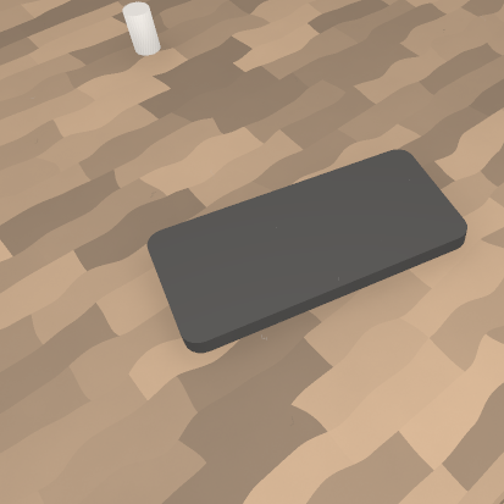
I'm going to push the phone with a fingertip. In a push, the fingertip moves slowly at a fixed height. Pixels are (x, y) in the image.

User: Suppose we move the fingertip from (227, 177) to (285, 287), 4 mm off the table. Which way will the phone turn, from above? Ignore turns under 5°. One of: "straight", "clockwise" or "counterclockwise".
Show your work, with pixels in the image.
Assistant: In the image, it goes mostly down.
The center of mass is at (310, 239).
The push's line passes left of the center of mass.
Pushing down, left of the center of mass, turns it counterclockwise.
Answer: counterclockwise
